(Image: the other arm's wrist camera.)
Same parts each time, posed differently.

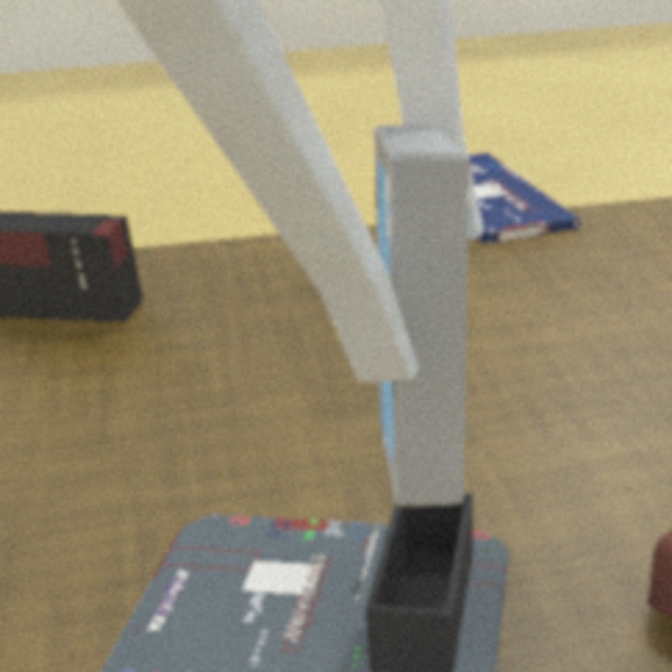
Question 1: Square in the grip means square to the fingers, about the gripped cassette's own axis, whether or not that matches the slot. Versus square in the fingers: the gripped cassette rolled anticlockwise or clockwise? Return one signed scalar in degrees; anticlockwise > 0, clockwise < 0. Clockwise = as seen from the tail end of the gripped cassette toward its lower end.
23
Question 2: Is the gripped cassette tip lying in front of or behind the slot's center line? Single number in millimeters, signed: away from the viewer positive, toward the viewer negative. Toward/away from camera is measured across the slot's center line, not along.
-2.2
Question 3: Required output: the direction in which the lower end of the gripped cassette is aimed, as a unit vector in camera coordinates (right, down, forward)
[-0.03, 0.89, 0.45]

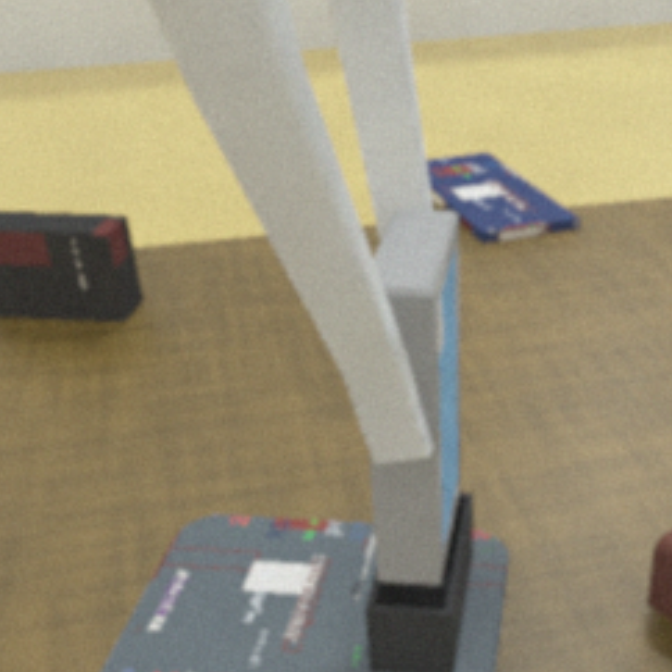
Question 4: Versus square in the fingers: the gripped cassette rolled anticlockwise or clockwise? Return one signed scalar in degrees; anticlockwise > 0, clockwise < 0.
0
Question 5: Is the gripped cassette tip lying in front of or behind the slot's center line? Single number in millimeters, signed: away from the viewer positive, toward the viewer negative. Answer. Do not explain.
0.0
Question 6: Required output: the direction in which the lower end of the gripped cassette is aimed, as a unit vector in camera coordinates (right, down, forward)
[-0.01, 0.81, 0.59]

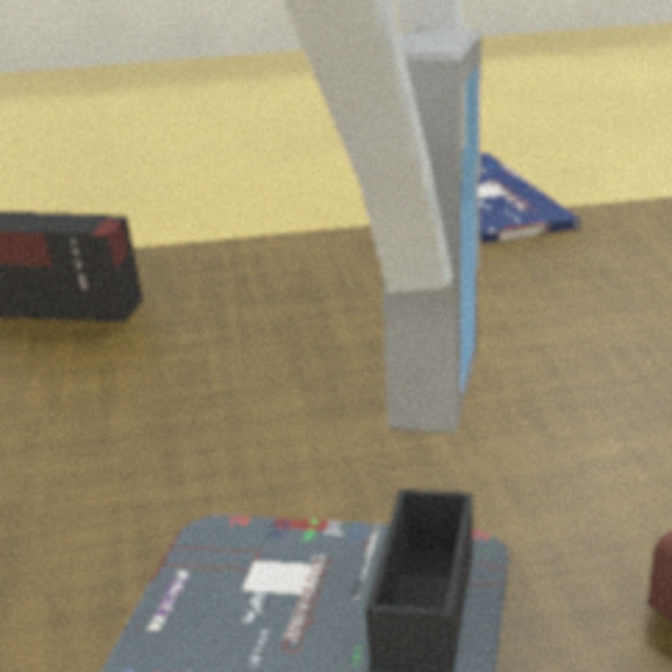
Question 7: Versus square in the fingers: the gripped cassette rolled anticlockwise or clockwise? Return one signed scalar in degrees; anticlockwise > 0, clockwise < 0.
0
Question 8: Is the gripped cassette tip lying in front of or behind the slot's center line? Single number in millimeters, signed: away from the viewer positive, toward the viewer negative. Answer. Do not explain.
-0.6
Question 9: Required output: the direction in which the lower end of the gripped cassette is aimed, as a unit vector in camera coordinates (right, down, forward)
[-0.03, 0.86, 0.50]

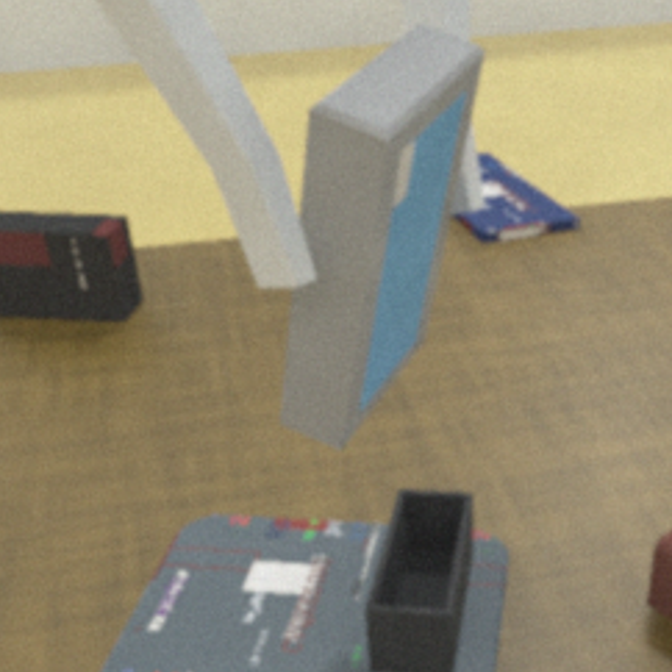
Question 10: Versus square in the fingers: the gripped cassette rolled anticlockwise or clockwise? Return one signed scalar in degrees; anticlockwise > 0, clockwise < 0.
18
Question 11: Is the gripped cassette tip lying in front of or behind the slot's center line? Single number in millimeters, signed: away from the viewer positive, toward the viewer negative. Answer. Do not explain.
2.1
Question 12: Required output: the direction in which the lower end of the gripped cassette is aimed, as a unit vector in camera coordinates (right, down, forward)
[-0.22, 0.66, 0.72]

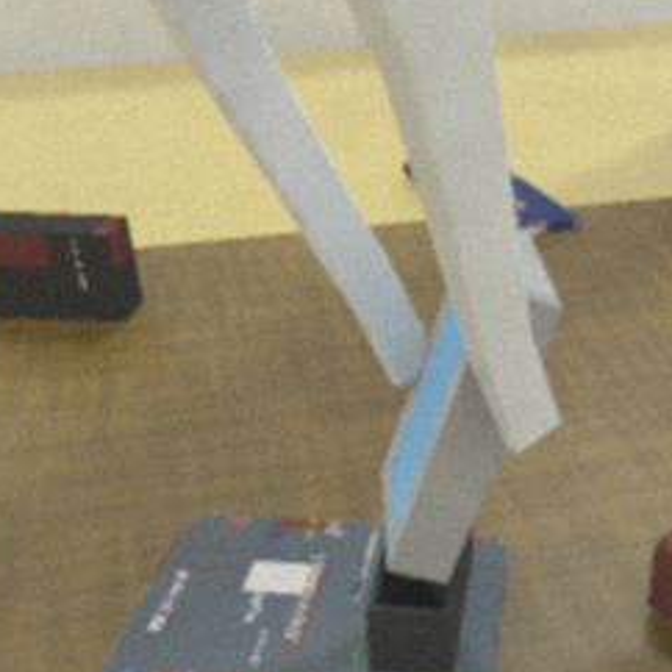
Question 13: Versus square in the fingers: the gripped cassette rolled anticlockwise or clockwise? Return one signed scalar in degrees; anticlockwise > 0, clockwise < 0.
-22
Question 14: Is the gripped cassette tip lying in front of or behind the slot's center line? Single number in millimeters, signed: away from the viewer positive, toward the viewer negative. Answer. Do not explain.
1.1
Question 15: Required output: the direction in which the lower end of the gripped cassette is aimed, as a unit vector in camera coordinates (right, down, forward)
[-0.35, 0.80, 0.48]

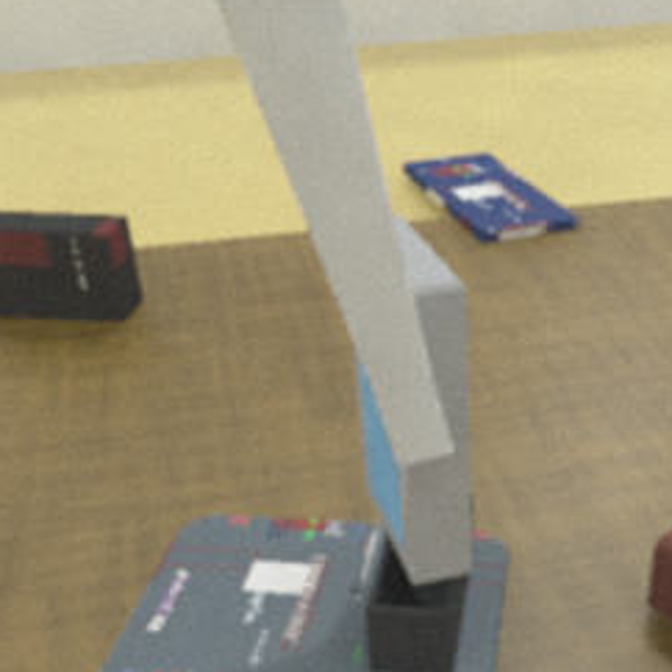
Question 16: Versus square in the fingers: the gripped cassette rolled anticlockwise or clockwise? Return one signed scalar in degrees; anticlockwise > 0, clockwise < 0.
10
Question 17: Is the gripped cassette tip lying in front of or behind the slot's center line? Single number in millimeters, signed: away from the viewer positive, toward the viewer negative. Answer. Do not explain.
2.5
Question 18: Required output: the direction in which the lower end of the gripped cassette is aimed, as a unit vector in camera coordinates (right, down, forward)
[0.00, 0.82, 0.57]
